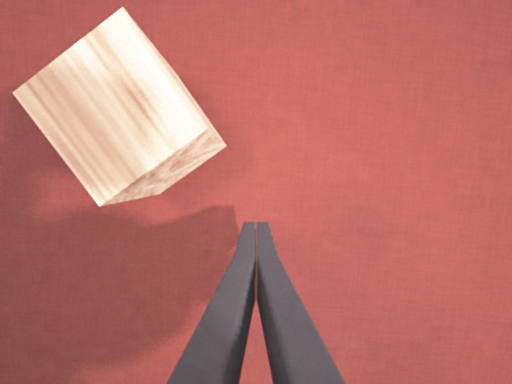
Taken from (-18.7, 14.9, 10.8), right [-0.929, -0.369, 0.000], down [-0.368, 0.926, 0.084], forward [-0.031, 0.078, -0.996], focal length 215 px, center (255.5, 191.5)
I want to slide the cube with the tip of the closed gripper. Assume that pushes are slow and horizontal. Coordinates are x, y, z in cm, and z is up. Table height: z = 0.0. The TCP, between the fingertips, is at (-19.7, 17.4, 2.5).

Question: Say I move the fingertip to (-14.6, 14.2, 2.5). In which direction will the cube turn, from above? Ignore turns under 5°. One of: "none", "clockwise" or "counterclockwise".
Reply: counterclockwise

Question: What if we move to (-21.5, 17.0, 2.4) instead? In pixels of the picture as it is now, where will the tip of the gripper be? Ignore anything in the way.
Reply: (300, 248)

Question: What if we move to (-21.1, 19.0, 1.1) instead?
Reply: (268, 274)

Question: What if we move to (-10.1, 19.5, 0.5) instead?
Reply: (54, 196)

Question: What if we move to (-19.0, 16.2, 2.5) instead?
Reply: (249, 208)
